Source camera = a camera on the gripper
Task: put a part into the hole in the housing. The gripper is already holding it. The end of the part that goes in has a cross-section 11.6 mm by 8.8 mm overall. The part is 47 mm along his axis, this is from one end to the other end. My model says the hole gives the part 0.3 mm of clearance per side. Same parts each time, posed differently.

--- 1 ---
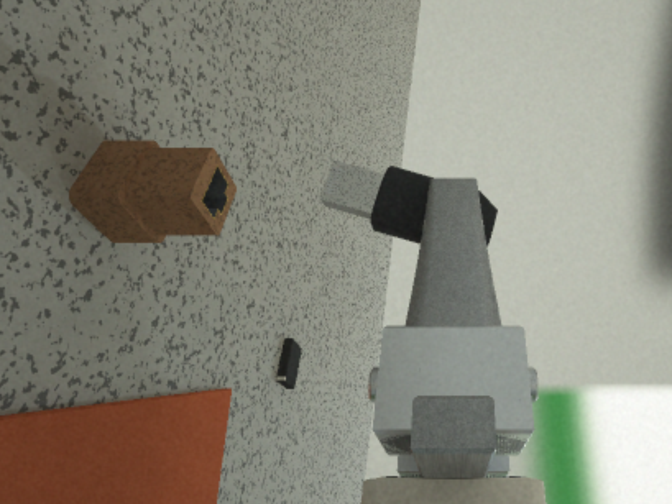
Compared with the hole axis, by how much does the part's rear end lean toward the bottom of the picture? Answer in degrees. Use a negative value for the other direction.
16
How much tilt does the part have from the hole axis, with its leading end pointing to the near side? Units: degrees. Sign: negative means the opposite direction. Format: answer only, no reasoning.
-2
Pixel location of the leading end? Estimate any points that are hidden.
(328, 183)
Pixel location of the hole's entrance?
(215, 192)
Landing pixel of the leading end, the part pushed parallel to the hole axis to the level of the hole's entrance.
(221, 183)

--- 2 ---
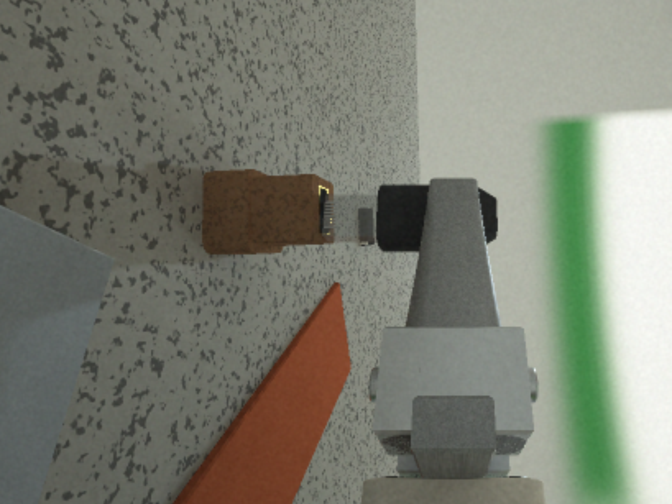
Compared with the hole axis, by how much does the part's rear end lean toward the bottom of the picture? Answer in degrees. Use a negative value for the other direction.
3
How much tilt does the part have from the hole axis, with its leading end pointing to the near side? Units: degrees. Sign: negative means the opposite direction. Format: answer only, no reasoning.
3
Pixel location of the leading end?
(326, 218)
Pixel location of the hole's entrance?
(324, 210)
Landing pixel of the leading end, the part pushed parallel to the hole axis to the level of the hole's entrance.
(324, 218)

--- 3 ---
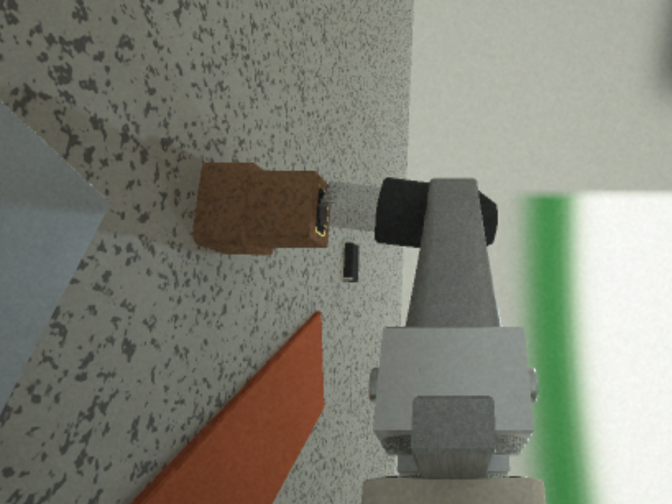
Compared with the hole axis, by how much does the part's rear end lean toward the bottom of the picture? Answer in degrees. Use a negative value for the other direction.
7
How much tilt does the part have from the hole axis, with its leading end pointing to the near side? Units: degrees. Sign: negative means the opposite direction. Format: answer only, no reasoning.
3
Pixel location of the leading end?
(324, 202)
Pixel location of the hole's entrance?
(321, 211)
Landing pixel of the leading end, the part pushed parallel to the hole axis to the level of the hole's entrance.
(321, 202)

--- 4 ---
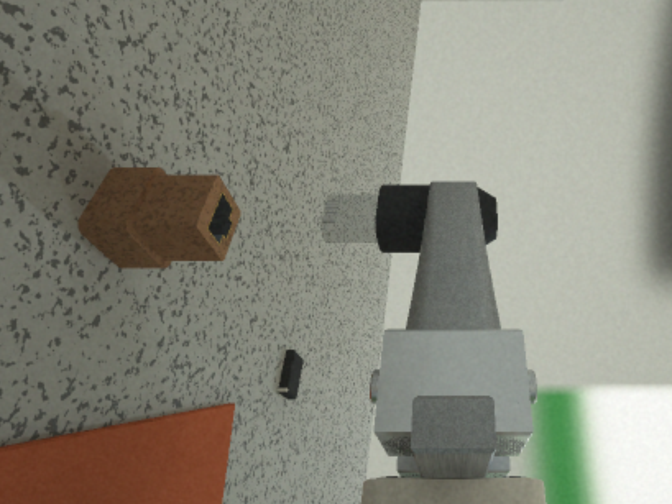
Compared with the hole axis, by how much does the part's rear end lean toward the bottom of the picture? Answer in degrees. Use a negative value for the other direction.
0
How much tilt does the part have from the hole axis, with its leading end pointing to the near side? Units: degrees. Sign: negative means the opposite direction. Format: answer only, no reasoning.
0
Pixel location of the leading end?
(326, 218)
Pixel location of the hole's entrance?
(220, 218)
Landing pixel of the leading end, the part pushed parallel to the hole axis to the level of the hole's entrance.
(220, 218)

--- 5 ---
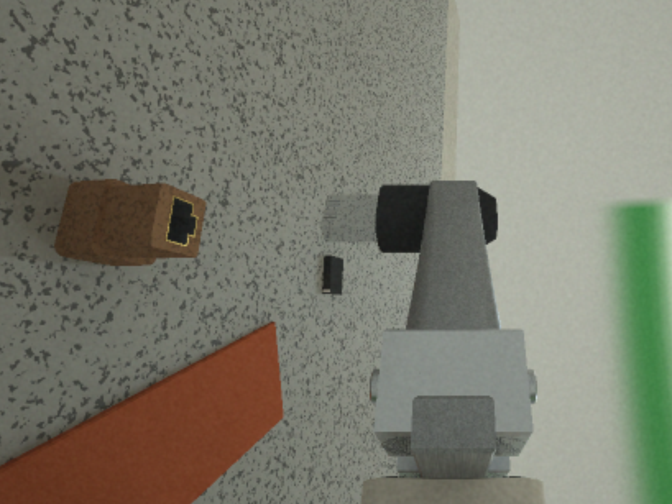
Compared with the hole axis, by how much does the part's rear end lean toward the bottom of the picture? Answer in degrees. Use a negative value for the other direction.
3
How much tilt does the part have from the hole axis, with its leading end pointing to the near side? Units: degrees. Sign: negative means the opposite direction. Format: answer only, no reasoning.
11
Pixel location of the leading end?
(326, 218)
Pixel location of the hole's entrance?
(180, 221)
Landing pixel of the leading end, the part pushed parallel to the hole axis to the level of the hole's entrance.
(191, 224)

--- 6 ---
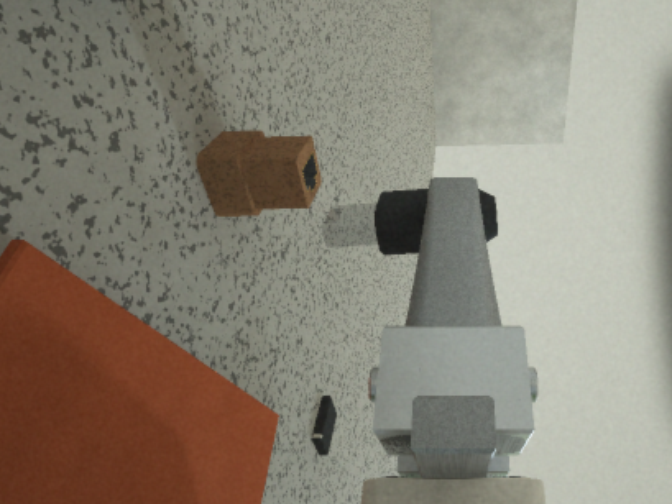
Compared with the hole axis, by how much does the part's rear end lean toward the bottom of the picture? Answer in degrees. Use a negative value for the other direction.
-2
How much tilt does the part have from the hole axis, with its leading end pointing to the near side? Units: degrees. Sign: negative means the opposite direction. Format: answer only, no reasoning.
-2
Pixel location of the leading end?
(328, 226)
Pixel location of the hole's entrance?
(310, 171)
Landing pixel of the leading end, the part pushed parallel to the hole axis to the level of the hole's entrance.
(292, 226)
